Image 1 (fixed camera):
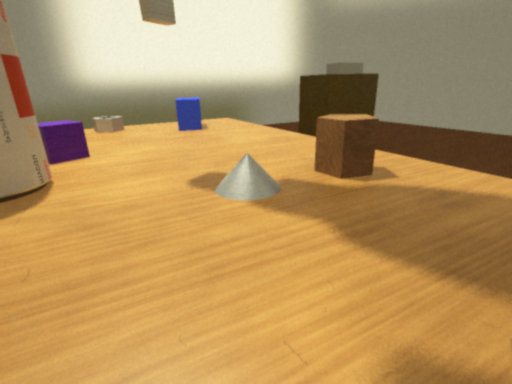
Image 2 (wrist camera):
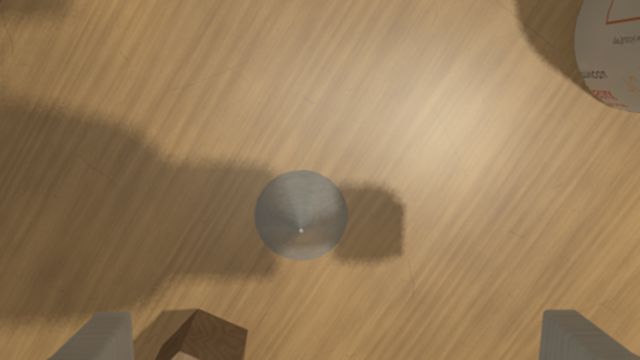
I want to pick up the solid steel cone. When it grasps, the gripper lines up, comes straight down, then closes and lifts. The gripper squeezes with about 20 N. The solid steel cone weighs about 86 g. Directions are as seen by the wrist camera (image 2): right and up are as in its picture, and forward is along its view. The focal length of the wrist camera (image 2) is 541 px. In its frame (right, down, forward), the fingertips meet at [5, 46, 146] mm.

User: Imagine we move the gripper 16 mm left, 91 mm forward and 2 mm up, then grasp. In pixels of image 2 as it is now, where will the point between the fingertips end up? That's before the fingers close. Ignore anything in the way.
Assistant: [294, 279]

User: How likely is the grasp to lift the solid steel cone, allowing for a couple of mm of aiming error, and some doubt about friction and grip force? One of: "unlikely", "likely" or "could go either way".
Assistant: unlikely

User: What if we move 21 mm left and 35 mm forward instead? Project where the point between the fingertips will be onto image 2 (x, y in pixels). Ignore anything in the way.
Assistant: [273, 315]
